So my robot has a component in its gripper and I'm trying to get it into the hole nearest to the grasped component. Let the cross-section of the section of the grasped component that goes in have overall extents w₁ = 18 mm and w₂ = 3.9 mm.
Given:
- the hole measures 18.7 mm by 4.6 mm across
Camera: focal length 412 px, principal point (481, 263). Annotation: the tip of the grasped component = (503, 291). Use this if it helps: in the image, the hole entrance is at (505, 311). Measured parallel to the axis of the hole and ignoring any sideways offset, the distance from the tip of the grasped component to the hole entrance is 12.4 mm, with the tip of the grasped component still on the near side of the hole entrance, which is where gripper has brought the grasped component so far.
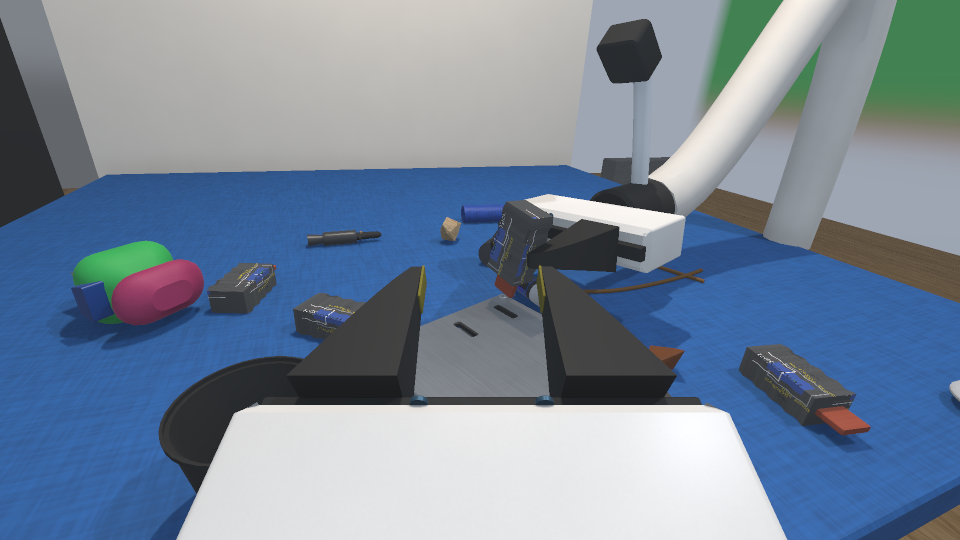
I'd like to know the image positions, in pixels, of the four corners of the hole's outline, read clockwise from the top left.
(494, 307), (498, 305), (517, 315), (512, 317)
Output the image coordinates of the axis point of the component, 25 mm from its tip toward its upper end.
(513, 261)
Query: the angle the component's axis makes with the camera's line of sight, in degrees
59°
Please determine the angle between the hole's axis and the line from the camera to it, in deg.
60°
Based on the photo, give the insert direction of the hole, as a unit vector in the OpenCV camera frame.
[-0.05, 0.92, 0.40]
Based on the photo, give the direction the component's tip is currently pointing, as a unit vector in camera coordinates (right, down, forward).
[-0.23, 0.85, 0.47]
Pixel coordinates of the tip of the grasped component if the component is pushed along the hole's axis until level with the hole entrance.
(502, 306)
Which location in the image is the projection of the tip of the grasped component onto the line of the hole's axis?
(506, 296)
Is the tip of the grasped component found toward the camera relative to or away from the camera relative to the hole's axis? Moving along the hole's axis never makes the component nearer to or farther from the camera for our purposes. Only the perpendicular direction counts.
away
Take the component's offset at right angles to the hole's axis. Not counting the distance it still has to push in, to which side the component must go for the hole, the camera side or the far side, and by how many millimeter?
To the camera side, 7.0 mm.
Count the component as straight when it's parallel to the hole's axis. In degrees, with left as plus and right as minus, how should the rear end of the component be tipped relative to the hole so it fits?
+11°
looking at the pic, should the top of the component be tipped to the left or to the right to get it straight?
left
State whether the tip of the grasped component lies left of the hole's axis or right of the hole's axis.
left
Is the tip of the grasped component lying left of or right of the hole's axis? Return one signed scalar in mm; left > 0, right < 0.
2.5
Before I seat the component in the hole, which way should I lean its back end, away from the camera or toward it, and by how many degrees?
Away from the camera, by 5 degrees.
